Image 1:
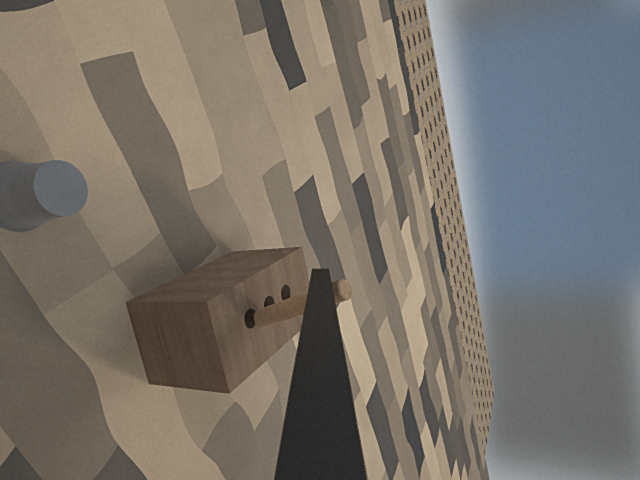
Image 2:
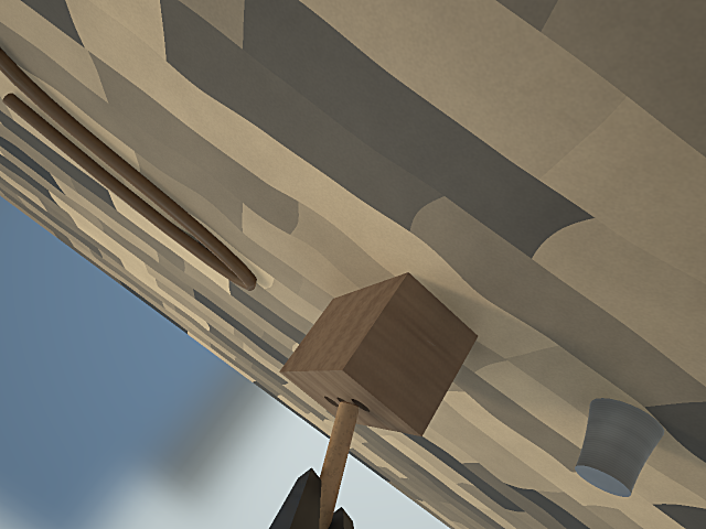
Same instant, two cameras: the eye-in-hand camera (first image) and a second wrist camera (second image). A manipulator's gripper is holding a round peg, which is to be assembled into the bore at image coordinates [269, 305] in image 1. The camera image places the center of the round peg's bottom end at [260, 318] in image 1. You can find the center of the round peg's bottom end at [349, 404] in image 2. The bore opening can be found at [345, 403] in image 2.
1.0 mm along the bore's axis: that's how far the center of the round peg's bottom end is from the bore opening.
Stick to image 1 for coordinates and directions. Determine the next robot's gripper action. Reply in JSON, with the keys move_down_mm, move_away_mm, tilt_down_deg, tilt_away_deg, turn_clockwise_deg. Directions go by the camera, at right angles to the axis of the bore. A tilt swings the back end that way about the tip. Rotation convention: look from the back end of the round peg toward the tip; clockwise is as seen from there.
{"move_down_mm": -4.8, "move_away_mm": 6.5, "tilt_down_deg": 14, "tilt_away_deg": 12, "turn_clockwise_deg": 0}
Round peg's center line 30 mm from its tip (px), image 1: [325, 296]
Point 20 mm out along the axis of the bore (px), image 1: [318, 305]
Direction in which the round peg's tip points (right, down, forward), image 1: [-0.73, 0.33, 0.60]
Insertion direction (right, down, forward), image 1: [-0.88, 0.06, 0.48]
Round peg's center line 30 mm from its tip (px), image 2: [323, 507]
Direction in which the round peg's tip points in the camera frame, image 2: [0.25, -0.88, 0.41]
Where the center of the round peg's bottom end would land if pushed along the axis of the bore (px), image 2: [351, 401]
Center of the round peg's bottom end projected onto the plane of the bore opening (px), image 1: [257, 318]

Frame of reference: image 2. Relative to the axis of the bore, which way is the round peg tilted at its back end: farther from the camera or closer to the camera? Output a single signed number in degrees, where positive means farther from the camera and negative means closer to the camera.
1
